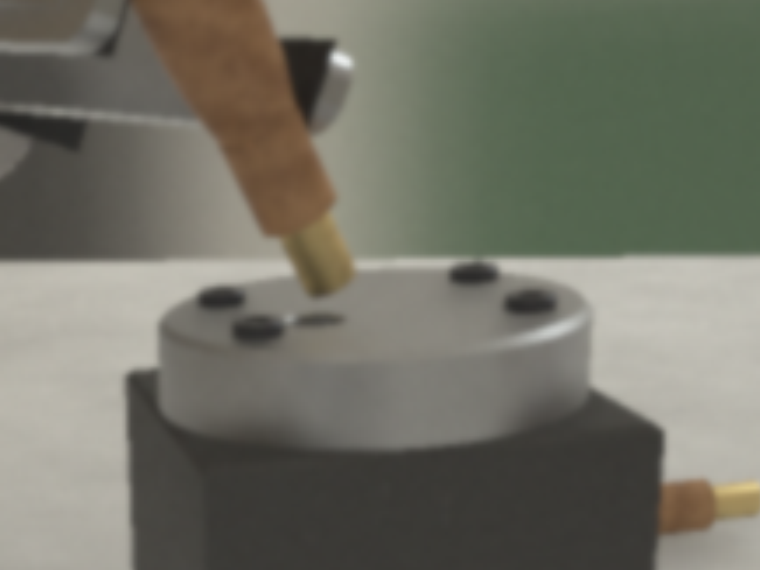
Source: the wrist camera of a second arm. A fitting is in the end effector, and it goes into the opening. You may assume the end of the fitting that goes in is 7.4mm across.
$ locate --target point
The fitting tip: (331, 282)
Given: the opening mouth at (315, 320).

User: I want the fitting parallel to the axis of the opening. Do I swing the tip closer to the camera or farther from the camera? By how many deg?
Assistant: Closer, 16.9°
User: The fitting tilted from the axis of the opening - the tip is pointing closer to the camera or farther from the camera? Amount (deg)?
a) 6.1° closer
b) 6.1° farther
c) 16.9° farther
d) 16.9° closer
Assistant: c
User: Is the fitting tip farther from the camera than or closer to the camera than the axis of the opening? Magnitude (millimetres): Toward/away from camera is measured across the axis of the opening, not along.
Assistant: Unclear from this view: probably between 0 mm and 10 mm farther. A closer look or another angle would help.
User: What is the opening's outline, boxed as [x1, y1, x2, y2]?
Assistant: [286, 313, 344, 326]
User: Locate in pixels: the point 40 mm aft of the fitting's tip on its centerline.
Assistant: (204, 17)
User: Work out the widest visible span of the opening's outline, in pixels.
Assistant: 59 px
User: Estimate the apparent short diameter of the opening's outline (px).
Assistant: 12 px
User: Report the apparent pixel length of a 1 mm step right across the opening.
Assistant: 7.6
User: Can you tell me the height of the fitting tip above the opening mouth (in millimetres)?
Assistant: 4 mm
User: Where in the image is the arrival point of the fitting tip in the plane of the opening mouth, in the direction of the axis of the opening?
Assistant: (331, 314)
